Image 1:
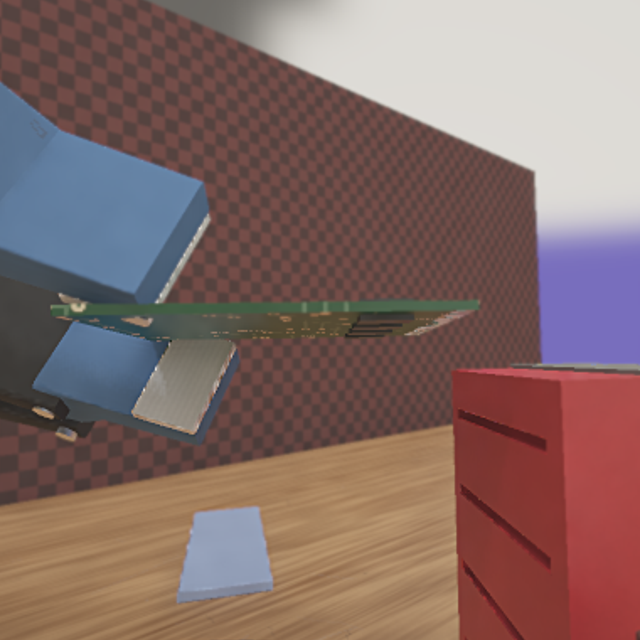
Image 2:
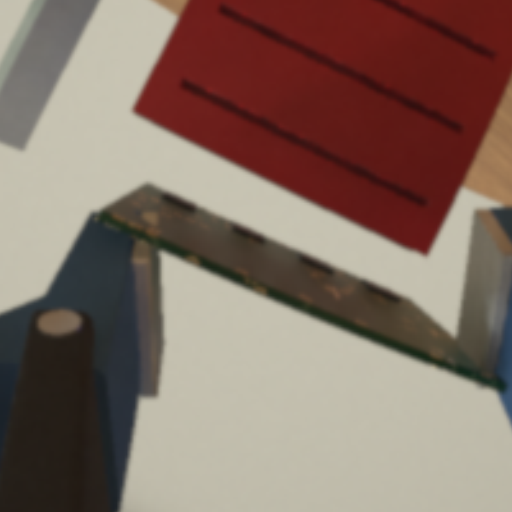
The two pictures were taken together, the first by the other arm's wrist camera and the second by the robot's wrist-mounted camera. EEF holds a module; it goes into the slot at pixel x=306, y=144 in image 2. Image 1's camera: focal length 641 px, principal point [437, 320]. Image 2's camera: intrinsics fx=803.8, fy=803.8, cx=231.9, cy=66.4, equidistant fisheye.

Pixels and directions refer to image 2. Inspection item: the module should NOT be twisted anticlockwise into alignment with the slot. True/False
True

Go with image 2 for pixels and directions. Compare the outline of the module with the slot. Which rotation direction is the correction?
Clockwise

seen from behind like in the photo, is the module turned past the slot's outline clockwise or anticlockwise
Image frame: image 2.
anticlockwise

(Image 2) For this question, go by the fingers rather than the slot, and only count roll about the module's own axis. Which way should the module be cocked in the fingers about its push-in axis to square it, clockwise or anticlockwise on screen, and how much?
anticlockwise, 25°

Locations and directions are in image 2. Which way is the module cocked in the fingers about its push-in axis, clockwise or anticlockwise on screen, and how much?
clockwise, 25°

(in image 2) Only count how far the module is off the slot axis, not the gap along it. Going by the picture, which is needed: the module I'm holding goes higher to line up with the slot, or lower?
higher

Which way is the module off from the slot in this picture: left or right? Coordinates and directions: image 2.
left

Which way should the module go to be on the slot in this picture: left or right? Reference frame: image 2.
right
